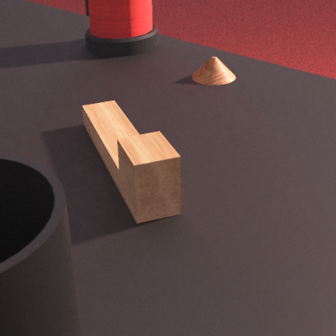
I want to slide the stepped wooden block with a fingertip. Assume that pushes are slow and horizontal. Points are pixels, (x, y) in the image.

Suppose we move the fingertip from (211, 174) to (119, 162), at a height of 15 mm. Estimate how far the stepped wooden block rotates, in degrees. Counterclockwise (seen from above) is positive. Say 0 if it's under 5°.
-23
